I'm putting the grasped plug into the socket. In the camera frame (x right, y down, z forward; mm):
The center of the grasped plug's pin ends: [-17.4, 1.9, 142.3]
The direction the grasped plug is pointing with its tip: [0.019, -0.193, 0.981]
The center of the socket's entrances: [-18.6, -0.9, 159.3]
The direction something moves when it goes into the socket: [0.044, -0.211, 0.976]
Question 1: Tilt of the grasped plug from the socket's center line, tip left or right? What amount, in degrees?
left, 1°
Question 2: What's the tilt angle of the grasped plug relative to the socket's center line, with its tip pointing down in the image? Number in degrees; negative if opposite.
+1
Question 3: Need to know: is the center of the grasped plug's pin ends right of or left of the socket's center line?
right
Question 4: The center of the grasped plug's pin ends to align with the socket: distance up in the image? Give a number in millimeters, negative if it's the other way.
-1
